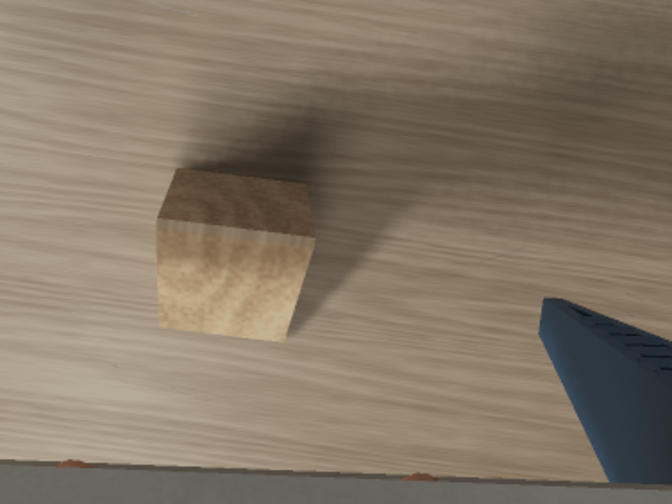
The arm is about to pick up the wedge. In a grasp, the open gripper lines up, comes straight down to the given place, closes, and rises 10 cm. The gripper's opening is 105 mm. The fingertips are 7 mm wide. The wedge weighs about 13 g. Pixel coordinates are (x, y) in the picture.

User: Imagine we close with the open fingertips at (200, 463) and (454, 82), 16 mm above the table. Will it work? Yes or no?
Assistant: No
